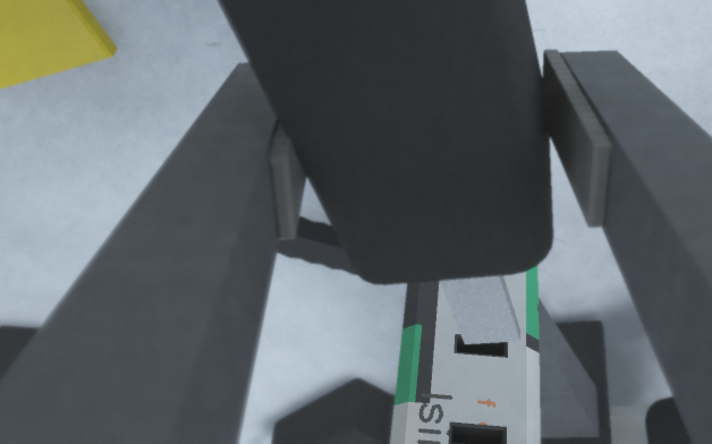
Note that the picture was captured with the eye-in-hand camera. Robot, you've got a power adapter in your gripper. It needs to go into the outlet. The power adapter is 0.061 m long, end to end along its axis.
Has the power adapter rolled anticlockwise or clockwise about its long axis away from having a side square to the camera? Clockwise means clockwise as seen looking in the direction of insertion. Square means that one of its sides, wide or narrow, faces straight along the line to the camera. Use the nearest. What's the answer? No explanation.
Clockwise
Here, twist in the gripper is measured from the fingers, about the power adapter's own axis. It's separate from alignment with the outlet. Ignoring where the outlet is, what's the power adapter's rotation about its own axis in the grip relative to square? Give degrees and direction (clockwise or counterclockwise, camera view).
8° clockwise
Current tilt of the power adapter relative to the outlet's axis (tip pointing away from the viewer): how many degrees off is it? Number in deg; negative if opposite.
-7
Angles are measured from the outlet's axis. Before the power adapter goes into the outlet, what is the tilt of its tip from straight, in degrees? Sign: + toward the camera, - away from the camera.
+7°
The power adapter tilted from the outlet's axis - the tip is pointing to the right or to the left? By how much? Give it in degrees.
16 degrees right
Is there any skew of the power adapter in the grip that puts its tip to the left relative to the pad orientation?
No
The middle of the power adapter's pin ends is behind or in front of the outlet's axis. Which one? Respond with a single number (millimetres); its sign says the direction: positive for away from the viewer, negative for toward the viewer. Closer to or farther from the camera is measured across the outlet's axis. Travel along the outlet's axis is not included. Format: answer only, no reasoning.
3
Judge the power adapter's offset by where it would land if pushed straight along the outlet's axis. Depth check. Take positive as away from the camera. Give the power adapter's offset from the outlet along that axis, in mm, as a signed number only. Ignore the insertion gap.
+3
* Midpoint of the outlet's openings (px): (479, 388)
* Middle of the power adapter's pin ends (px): (494, 291)
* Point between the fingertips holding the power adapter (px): (428, 85)
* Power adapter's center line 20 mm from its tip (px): (455, 176)
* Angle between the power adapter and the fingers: 76 degrees
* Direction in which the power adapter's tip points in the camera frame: [0.26, 0.75, 0.61]
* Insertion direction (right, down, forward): [0.01, 0.65, 0.76]
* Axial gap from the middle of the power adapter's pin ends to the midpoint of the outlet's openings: 25 mm
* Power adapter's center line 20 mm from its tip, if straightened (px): (507, 198)
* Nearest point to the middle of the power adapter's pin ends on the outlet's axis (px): (490, 310)
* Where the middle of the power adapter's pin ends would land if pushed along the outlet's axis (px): (483, 371)
